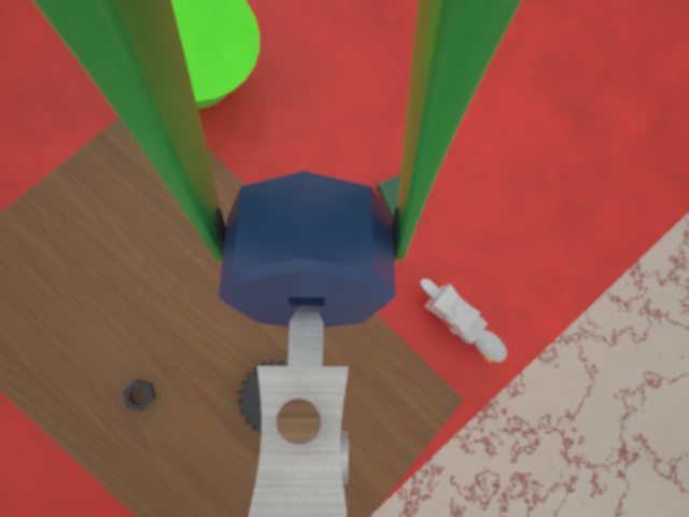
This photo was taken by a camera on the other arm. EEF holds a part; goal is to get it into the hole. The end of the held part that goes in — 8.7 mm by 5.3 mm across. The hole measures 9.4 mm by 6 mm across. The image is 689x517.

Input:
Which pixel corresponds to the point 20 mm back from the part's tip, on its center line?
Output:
(305, 382)
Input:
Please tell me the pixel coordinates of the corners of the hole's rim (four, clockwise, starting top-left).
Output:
(287, 297), (323, 297), (324, 306), (289, 306)
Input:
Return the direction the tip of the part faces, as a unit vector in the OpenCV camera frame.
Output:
[0.01, -0.95, 0.33]
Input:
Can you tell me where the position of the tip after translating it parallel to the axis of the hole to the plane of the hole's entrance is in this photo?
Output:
(307, 305)
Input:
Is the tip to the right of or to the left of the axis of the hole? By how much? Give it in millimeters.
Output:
0.4 mm right
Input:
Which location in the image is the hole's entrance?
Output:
(306, 302)
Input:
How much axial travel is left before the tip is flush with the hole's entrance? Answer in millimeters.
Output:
0.3 mm
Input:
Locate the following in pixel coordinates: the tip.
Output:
(307, 306)
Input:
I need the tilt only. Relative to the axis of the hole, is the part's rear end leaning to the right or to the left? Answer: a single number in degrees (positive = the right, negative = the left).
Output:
0
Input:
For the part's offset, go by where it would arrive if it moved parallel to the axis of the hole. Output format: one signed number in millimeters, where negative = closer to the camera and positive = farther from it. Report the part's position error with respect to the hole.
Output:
2.6
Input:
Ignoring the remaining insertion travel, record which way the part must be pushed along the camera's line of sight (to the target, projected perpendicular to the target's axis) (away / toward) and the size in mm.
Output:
Toward, 2.6 mm
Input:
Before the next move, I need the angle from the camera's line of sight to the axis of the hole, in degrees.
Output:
69
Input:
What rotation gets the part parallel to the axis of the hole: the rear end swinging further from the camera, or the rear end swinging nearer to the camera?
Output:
nearer
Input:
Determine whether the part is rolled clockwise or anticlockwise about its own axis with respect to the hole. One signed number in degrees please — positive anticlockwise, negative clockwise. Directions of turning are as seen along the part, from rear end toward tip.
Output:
0
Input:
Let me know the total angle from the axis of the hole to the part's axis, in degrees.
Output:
7
